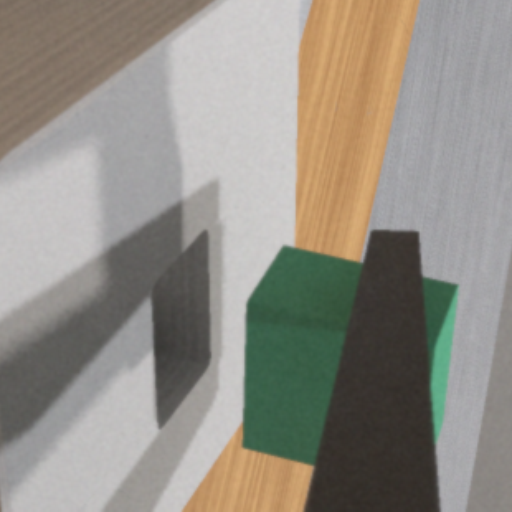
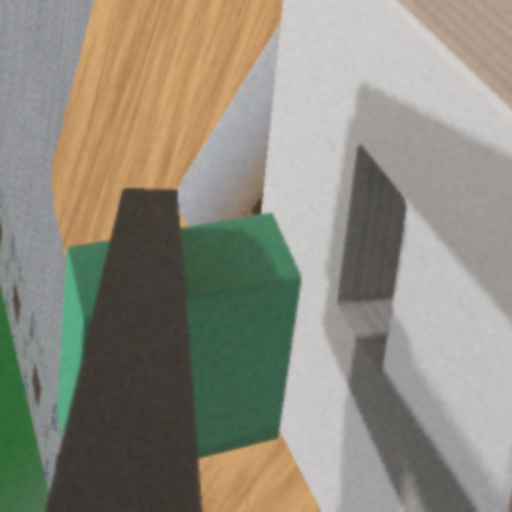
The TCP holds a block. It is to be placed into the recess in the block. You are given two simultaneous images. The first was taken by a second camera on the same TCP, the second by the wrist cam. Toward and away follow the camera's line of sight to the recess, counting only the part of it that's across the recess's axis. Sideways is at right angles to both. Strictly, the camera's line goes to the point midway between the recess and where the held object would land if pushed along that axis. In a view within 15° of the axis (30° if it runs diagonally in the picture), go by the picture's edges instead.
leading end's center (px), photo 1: (263, 345)
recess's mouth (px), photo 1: (183, 328)
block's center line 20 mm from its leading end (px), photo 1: (416, 382)
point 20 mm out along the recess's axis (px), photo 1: (321, 374)
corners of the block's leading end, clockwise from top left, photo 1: (284, 242), (278, 383), (241, 450), (245, 302)
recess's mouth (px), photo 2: (369, 257)
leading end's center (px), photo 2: (274, 325)
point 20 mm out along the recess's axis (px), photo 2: (212, 302)
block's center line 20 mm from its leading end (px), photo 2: (96, 362)
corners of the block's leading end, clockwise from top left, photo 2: (271, 209), (302, 277), (278, 441), (250, 367)
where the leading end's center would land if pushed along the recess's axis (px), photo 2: (373, 294)
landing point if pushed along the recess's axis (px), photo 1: (173, 315)
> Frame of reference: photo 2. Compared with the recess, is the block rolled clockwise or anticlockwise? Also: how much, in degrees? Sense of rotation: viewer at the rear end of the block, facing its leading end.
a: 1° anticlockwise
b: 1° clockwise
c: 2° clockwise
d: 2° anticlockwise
c
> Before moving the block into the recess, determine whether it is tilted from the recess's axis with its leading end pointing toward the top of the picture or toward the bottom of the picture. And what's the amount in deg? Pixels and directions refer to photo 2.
down, 5°
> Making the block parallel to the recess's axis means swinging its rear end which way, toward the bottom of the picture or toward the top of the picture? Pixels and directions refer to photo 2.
down
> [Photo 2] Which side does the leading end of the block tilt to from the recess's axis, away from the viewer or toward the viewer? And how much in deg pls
toward, 4°
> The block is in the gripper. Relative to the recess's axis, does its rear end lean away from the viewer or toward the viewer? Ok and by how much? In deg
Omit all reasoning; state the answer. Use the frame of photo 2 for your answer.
away, 4°
